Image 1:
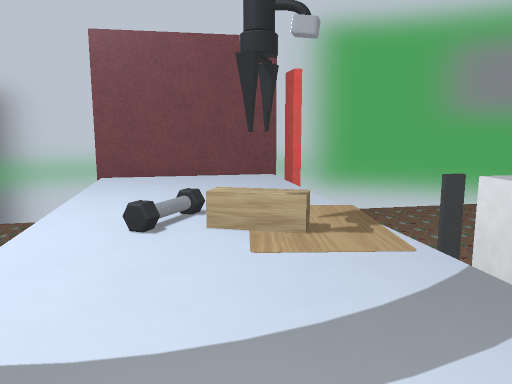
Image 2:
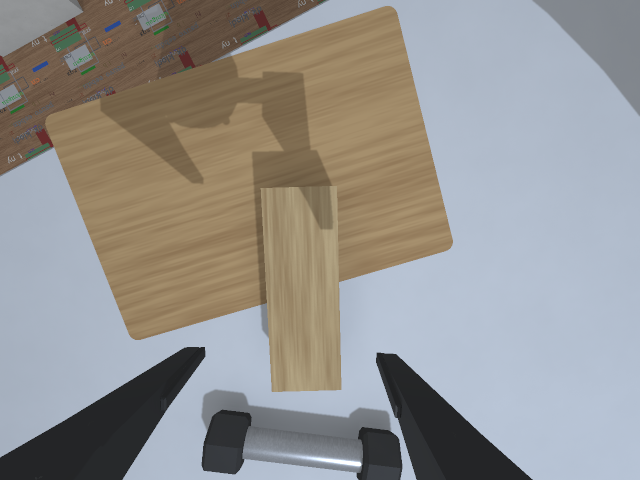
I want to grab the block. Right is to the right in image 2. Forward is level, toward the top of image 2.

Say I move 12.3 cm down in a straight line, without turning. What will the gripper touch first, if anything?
Nothing
